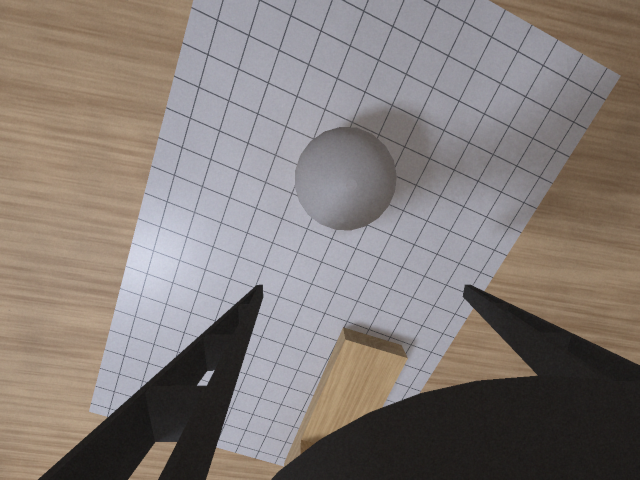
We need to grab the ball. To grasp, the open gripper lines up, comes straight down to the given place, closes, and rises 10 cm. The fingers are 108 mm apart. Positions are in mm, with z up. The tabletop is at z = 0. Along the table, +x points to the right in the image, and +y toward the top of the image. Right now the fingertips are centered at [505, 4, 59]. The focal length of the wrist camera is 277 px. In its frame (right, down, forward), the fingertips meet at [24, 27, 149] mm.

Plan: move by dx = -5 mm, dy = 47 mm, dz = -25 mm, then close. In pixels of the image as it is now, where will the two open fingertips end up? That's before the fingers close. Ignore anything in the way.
[257, 196] and [444, 197]

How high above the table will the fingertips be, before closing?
34 mm

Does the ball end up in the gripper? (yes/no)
yes

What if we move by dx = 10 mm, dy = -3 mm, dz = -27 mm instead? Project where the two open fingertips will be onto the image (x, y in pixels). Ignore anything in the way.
[286, 275] and [456, 275]

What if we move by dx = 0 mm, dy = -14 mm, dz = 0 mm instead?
[264, 314] and [460, 313]

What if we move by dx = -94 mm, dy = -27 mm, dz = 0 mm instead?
[93, 337] and [290, 336]

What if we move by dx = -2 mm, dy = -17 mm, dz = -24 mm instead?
[267, 298] and [436, 297]
